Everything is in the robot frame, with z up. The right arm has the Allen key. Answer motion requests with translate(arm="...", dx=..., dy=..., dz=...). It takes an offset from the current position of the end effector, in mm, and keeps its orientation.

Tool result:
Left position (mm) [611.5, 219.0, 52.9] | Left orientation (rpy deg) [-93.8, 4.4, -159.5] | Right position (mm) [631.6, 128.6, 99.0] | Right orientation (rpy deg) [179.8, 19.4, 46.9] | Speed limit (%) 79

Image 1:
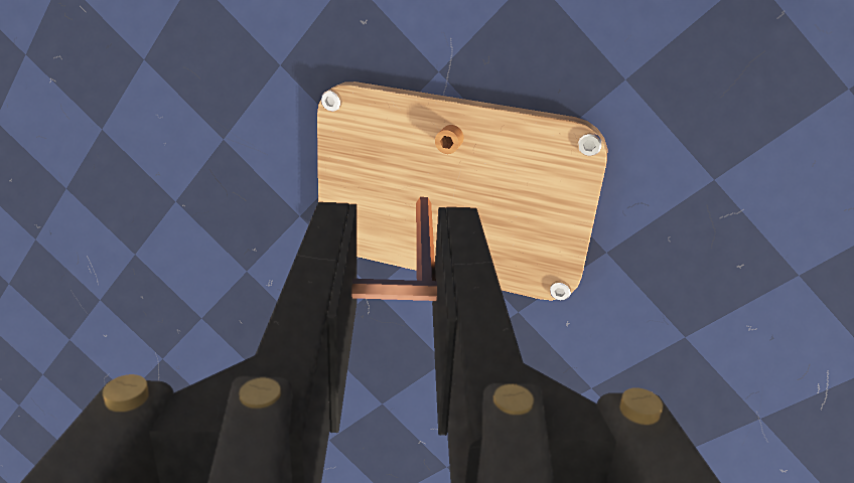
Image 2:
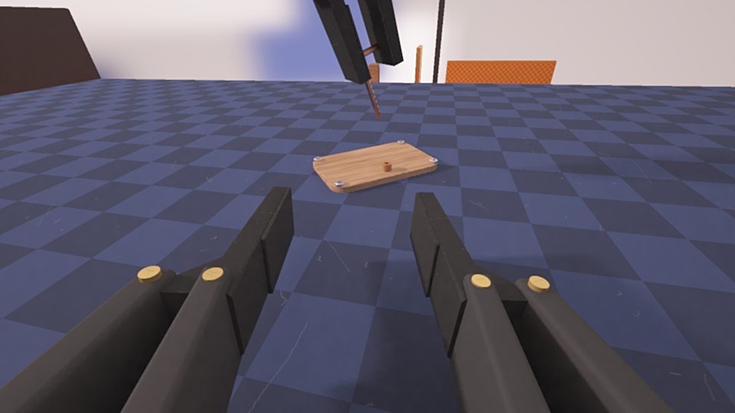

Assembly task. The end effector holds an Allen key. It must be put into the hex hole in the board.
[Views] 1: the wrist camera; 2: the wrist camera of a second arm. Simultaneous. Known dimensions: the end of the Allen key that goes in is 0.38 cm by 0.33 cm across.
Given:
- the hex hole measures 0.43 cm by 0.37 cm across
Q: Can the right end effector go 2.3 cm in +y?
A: translate(arm="right", dx=0.0, dy=23.0, dz=0.0)
